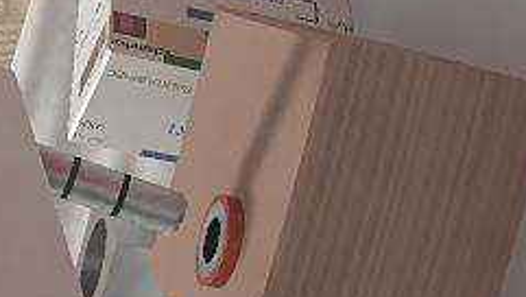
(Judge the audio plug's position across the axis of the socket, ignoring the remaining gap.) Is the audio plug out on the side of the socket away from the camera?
Yes

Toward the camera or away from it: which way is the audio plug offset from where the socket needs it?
Away

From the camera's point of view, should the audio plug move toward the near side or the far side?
Toward the near side.

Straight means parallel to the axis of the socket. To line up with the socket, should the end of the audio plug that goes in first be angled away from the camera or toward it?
away

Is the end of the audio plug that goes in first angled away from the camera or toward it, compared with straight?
toward

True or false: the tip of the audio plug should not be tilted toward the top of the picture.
False

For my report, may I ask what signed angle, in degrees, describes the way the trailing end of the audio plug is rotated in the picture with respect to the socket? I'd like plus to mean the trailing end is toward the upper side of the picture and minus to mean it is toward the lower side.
+8°

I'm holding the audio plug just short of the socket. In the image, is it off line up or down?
up
